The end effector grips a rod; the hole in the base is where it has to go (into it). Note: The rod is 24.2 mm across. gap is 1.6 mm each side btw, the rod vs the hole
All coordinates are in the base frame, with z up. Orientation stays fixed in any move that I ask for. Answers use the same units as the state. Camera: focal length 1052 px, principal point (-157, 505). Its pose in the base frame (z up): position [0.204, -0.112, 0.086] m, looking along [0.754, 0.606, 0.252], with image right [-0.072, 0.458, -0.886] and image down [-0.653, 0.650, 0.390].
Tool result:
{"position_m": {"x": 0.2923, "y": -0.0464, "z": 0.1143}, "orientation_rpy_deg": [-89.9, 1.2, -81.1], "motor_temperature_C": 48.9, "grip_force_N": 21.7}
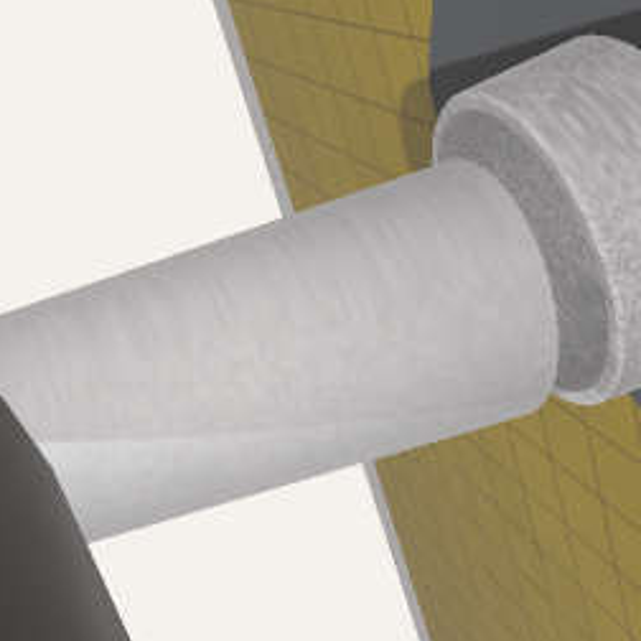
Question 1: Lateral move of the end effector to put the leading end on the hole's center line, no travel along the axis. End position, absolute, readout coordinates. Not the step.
{"x": 0.2926, "y": -0.0486, "z": 0.1143}

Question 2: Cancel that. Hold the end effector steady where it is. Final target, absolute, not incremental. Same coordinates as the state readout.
{"x": 0.2923, "y": -0.0464, "z": 0.1143}

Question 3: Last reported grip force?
21.7 N
